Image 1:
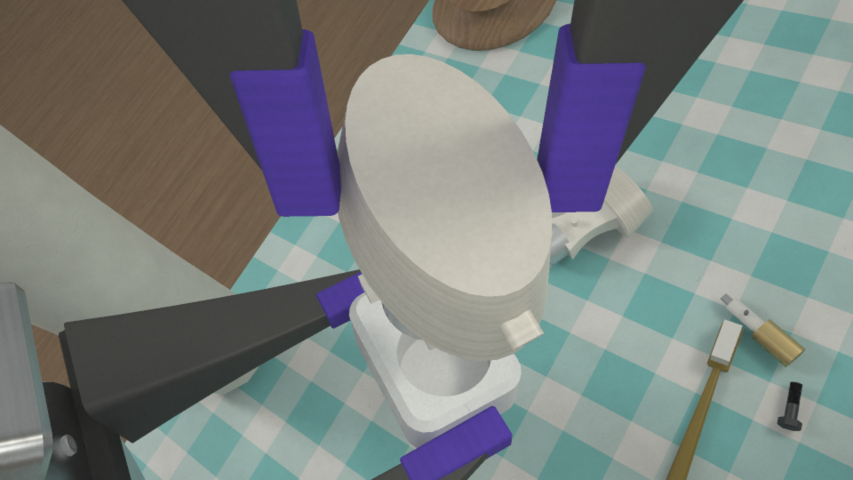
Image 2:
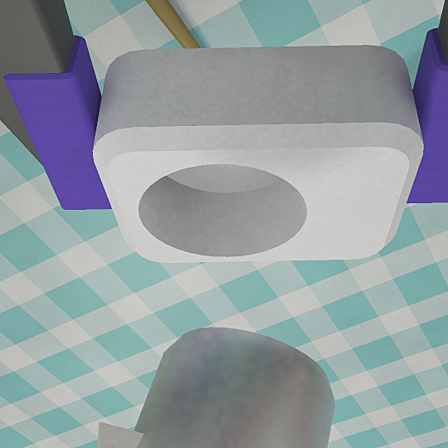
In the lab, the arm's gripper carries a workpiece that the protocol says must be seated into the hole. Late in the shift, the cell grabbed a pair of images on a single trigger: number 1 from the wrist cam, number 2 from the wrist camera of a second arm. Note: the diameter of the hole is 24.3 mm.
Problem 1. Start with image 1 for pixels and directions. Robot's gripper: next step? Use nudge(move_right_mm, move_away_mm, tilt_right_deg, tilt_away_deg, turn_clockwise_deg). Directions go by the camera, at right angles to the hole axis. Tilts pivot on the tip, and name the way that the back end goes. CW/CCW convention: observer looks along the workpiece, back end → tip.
nudge(3.7, -2.6, -3, 16, 0)
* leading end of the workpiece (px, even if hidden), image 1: [427, 296]
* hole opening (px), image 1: [444, 351]
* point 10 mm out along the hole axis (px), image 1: [444, 333]
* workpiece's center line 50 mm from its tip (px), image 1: [439, 215]
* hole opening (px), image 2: [223, 215]
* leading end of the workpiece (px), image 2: [251, 367]
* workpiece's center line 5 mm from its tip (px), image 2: [240, 406]
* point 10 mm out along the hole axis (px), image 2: [222, 277]
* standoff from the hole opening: 23.4 mm
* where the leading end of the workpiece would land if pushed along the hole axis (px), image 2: [250, 207]
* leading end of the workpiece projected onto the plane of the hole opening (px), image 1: [429, 342]
